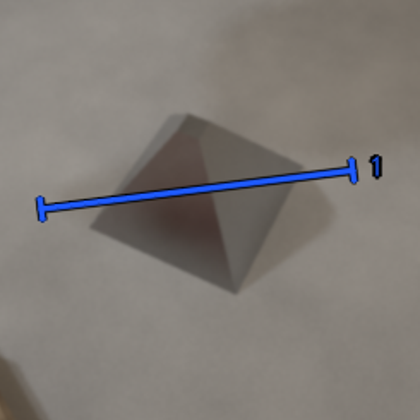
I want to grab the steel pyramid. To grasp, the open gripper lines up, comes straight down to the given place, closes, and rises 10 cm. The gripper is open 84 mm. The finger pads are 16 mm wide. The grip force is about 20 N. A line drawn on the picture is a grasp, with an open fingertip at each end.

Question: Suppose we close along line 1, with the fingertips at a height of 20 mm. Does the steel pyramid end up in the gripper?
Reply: No
